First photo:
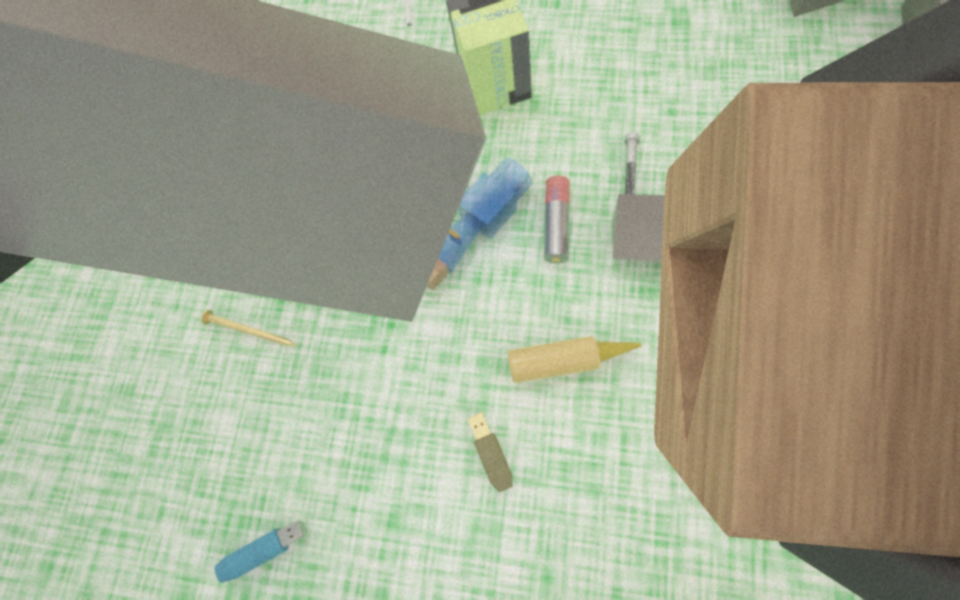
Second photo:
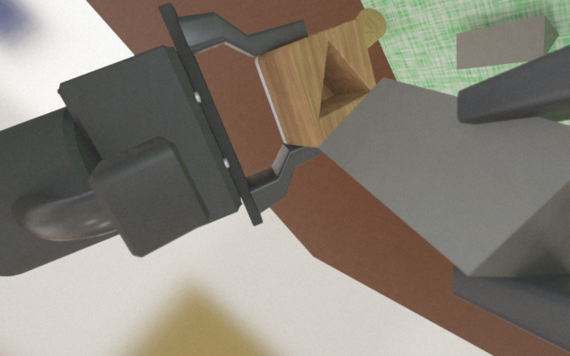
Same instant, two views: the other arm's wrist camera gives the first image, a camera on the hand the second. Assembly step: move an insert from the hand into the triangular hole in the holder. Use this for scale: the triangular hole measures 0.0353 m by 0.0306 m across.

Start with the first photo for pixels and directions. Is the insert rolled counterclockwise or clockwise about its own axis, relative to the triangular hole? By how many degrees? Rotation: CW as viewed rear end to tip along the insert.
31° clockwise

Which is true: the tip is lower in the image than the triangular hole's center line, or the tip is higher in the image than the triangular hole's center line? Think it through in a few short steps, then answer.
Tip at [448, 177], triangular hole at [689, 308]
Gap along the axis ≈ 31.5 mm
Pushed straight in, it lands at [746, 182]
Its miss has a component of 124.5 px up in the image
Scale that way ≈ 8.22 px/mm
Offset = 124.5 / 8.22 = 15.1 mm
Answer: Higher

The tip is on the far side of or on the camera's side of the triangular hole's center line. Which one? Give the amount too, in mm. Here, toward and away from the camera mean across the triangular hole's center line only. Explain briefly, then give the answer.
The first photo: tip at [448, 177], triangular hole at [689, 308]
The second photo: tip at [365, 129], triangular hole at [341, 83]
Let g be the gap along the axis, d the offset away from the first photo's camera, and s the offset downward in the first photo
s ≈ -15.1 mm
In the first photo it looks 25.6 mm out along the axis: 0.97 g + 0.24 d + 0.02 s = 25.6
In the second photo it looks 7.4 mm out along the axis: 0.65 g + 0.75 d - 0.12 s = 7.4
Solving: g = 31.6 mm, d = -20.0 mm
Answer: 20.0 mm to the camera's side

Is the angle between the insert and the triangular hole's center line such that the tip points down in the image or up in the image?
Down

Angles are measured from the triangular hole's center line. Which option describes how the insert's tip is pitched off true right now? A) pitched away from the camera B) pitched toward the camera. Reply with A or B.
A
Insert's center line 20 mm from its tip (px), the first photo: [260, 135]
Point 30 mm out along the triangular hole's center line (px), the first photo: [478, 299]
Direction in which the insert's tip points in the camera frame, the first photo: [0.96, 0.17, 0.20]
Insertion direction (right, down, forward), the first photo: [0.99, 0.04, -0.12]
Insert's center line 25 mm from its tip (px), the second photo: [403, 151]
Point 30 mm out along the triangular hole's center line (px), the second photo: [391, 77]
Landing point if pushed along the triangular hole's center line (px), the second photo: [315, 128]

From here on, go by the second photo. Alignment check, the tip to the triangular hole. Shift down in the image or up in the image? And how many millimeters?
19.5 mm up

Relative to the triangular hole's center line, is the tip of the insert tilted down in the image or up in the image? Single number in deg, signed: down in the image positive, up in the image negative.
-13

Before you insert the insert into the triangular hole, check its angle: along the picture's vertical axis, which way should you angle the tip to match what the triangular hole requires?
Down

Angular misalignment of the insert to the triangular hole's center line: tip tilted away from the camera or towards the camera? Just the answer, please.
Away

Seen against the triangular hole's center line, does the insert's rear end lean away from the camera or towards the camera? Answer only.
Towards
